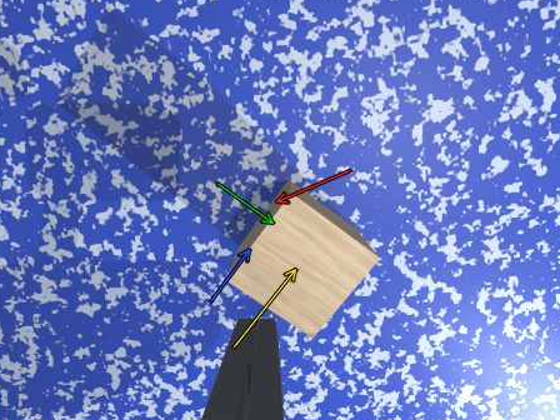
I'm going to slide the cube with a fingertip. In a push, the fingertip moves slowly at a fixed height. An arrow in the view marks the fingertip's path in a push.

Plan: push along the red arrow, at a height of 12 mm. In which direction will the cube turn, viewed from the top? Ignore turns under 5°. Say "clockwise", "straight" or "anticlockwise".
anticlockwise
